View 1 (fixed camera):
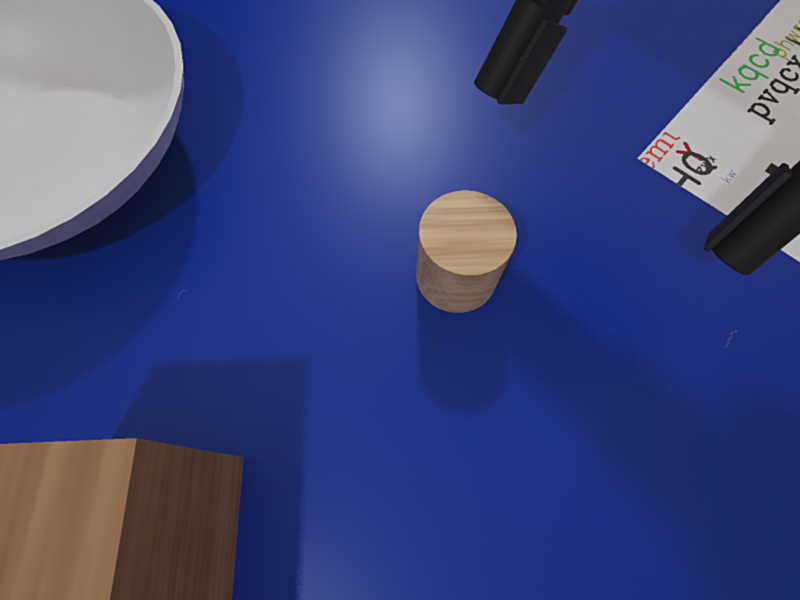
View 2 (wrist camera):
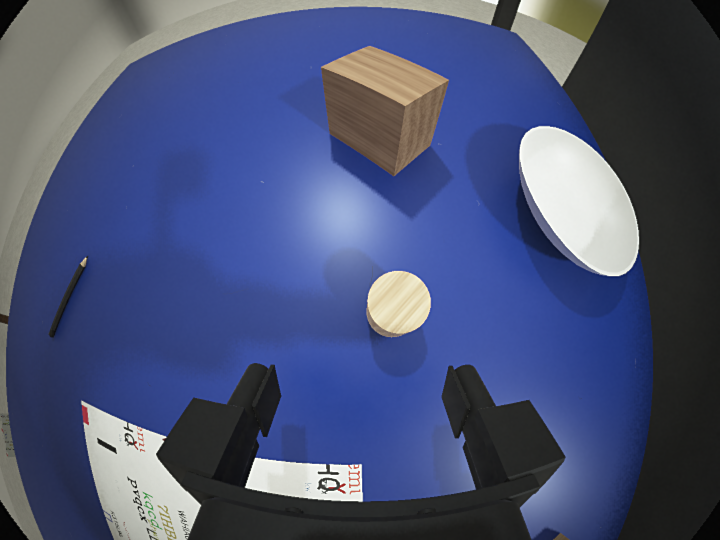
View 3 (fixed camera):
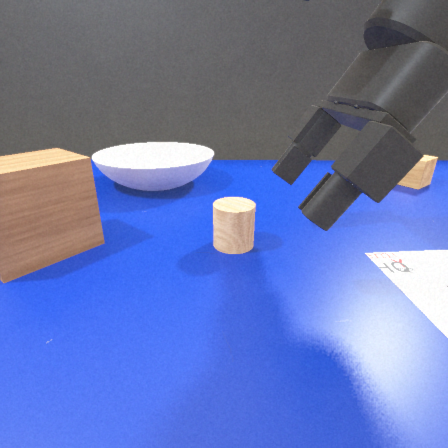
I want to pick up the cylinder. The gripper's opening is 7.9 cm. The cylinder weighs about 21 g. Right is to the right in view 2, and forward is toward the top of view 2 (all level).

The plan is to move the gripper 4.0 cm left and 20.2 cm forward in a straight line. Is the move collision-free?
No.
